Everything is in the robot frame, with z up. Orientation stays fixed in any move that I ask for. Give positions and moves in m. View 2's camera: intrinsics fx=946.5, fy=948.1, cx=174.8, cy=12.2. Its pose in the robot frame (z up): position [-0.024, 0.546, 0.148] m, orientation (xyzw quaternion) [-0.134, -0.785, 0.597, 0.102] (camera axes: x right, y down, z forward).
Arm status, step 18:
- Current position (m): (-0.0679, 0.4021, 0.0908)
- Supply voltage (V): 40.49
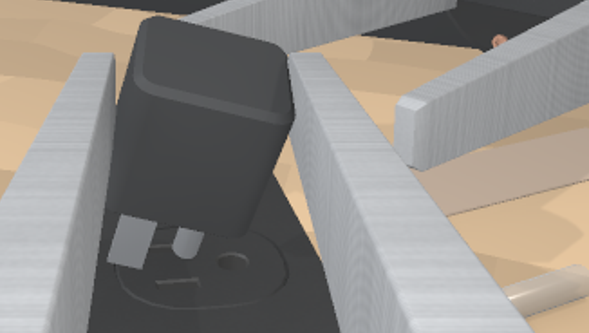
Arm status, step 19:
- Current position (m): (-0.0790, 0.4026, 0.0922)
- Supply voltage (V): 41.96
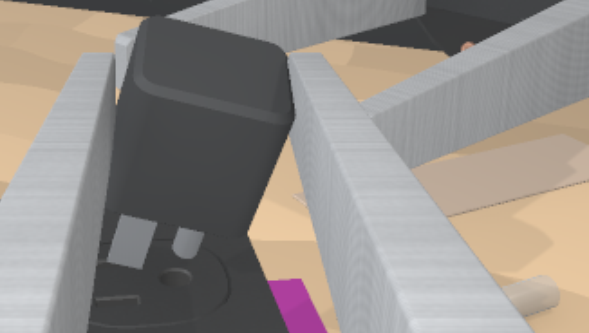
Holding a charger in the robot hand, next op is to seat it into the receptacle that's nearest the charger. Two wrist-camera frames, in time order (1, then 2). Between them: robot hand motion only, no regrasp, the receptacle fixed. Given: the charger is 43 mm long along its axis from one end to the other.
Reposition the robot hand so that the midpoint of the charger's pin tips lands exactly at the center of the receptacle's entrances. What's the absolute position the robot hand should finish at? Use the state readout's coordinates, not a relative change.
(-0.0753, 0.4077, 0.0884)
